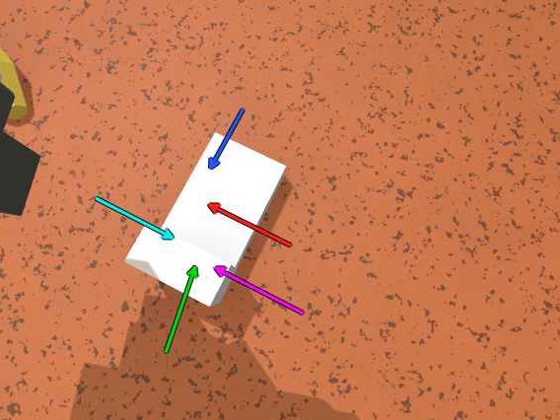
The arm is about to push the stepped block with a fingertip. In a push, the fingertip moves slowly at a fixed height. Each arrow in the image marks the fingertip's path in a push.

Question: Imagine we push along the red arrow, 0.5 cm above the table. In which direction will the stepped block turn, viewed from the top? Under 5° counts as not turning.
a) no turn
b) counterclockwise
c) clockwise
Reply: b
